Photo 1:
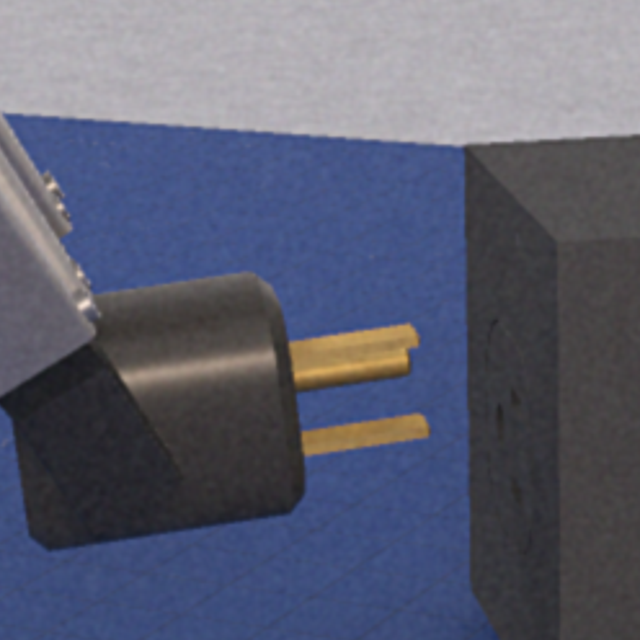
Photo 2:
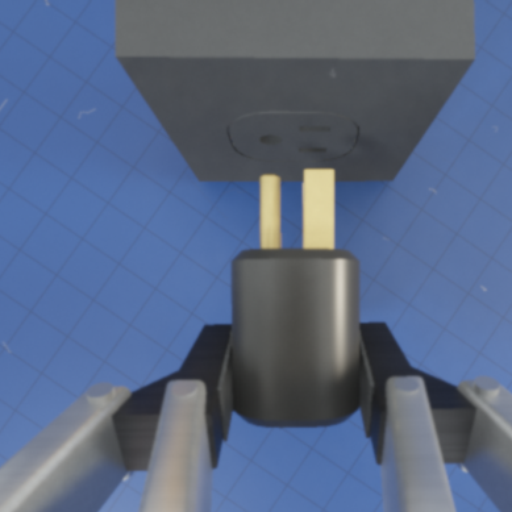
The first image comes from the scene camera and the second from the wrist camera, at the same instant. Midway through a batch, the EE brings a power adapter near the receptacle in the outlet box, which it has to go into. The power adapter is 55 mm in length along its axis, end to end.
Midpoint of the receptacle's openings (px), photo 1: (508, 437)
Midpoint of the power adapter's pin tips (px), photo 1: (415, 370)
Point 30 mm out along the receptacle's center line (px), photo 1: (292, 451)
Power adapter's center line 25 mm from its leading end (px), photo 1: (234, 397)
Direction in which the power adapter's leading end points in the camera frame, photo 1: [0.99, -0.15, 0.08]
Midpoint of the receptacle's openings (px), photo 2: (293, 140)
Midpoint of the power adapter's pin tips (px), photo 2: (295, 175)
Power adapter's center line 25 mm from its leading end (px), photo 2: (295, 283)
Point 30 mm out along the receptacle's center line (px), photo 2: (295, 256)
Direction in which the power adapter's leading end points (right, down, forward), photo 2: [0.00, -1.00, -0.07]
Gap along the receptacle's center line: 13 mm
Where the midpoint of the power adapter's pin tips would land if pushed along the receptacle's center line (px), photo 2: (294, 121)
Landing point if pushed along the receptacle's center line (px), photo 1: (508, 364)
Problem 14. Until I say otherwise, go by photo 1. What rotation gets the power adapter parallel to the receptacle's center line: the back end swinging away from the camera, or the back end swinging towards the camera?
Towards
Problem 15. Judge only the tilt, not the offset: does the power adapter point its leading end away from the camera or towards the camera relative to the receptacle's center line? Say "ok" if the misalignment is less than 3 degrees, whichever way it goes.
ok
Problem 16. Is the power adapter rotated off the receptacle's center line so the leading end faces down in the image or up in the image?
Up
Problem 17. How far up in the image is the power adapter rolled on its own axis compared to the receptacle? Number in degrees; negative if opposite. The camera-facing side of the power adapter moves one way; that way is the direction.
0
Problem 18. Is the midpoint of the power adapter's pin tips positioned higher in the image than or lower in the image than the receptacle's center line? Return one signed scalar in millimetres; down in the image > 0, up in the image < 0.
-10
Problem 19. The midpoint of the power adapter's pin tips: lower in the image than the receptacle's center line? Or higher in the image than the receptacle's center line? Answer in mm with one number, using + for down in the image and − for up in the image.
-10
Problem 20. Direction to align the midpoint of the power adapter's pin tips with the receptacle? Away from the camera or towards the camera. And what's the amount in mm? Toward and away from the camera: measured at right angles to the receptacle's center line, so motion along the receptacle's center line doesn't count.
3 mm away
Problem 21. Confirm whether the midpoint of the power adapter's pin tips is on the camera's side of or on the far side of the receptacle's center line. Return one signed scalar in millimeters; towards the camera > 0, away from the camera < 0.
3
